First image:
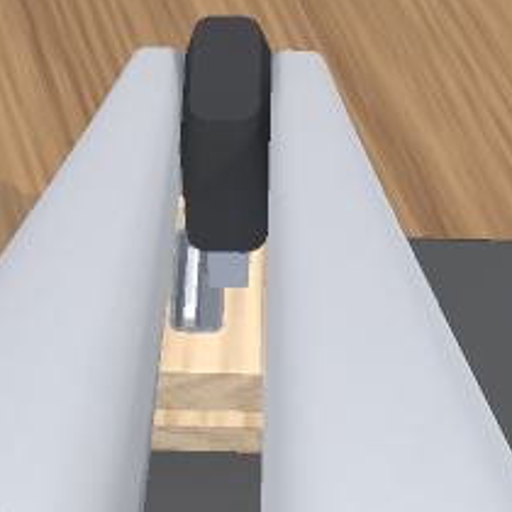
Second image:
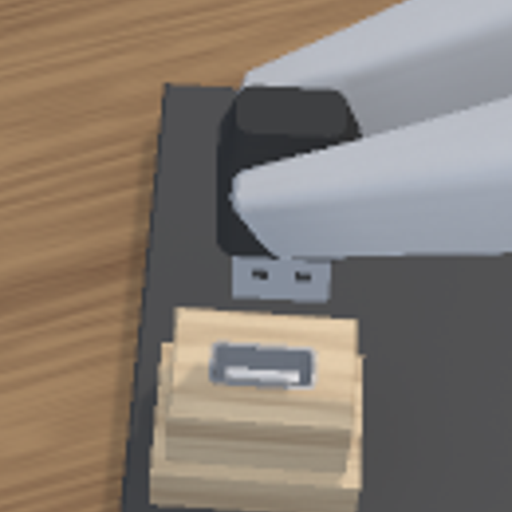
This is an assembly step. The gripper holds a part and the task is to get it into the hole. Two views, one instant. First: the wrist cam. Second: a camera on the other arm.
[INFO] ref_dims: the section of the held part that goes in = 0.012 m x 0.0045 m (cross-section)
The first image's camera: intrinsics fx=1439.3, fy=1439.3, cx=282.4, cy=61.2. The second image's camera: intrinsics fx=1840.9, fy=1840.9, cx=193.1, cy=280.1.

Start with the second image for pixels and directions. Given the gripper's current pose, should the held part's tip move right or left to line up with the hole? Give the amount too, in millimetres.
1.2 mm left

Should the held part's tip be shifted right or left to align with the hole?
Left

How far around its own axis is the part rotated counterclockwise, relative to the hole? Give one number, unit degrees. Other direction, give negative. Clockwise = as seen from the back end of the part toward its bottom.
0

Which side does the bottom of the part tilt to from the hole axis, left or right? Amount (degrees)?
1° right

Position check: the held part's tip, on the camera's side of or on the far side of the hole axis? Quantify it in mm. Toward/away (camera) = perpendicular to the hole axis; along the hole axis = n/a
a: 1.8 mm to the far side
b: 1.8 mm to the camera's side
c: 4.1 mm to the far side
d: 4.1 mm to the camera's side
c

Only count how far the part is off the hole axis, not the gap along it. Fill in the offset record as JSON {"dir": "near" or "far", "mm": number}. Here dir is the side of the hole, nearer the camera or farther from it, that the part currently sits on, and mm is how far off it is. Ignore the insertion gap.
{"dir": "far", "mm": 4.1}
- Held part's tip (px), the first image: (230,241)
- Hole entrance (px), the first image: (198,279)
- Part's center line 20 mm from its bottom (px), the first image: (228,150)
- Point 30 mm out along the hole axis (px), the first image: (190,156)
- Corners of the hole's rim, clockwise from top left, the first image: (180,232), (221,233), (217,328), (174,327)
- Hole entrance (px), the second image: (263,365)
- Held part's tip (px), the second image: (280,285)
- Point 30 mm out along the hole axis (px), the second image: (274,235)
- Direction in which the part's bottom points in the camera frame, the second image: [0.00, 0.54, 0.84]
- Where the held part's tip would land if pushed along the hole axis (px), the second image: (274,339)
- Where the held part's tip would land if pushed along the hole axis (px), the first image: (231,289)

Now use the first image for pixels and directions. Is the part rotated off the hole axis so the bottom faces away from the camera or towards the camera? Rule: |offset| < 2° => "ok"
ok

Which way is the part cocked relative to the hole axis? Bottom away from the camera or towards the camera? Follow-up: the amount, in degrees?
1° towards
